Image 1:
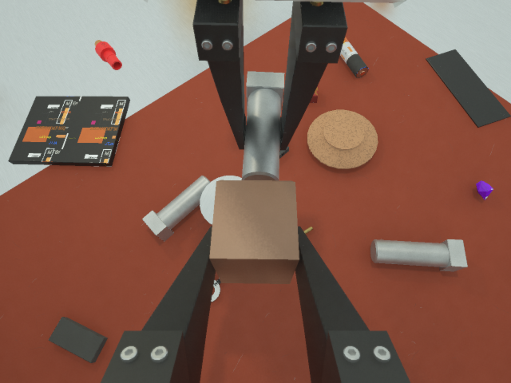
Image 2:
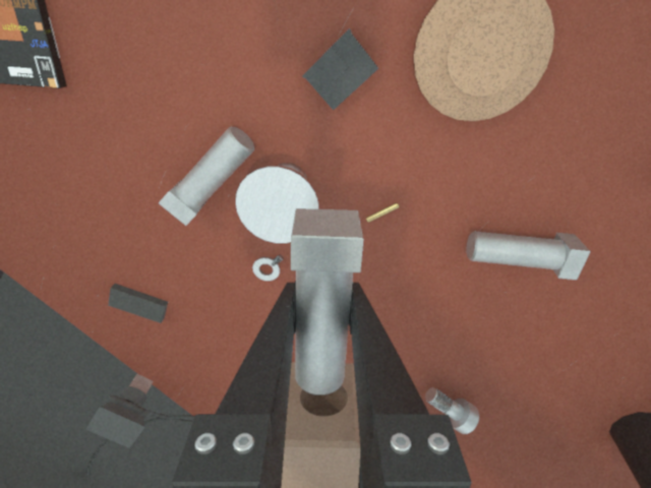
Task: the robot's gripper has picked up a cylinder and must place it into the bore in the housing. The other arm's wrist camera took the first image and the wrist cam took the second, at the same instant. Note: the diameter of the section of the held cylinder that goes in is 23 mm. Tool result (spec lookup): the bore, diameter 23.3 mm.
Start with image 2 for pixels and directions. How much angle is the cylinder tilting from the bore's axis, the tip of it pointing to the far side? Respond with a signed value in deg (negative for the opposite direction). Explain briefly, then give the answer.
If it were straight, the cylinder would be seen about 46° from end-on
It's seen about 44° from end-on
Its rear end leans 46 - 44 = 2° to the near side, so its tip points to the far side
Final answer: +2
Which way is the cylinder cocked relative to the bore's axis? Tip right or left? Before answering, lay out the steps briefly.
Tip at (319, 377)
50 mm back along its center line: (323, 288)
If it were straight, that would be at (319, 286)
The difference has a component of 4.3 px right
At about 2.41 px/mm, that's 4.3 / 2.41 = 1.8 mm
Its rear end leans asin(1.8 / 50) = 2° that way, so its tip points left
Final answer: left
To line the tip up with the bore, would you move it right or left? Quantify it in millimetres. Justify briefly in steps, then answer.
Tip at (319, 377), bore at (323, 396)
Gap along the axis ≈ 12.5 mm
Pushed straight in, it lands at (319, 396)
Its miss has a component of 4.2 px left
Scale that way ≈ 2.06 px/mm
Offset = 4.2 / 2.06 = 2.0 mm
Final answer: right, 2.0 mm
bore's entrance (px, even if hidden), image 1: (263, 201)
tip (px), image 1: (260, 182)
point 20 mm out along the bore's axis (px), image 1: (263, 172)
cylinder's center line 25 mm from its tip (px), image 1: (261, 148)
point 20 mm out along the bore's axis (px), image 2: (324, 365)
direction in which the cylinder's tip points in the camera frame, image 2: [-0.04, 0.88, 0.46]
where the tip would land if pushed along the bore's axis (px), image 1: (259, 201)
